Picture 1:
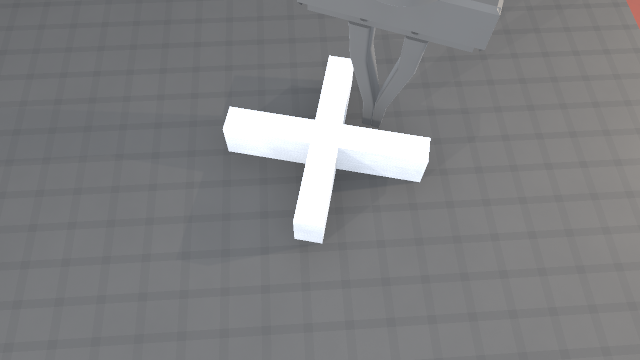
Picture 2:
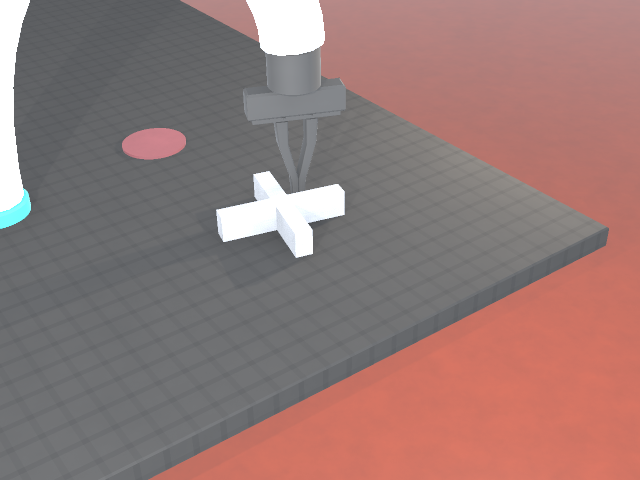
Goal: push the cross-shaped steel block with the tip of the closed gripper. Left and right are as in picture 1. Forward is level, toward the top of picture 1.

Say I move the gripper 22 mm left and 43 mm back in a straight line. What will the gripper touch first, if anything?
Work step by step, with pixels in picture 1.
Path of the gripper's tip: (373, 117) to (348, 161)
Height above the table: 15 mm to 15 mm
After 15 mm, a finger hits the cross-shaped steel block at (374, 129).
Answer: The cross-shaped steel block
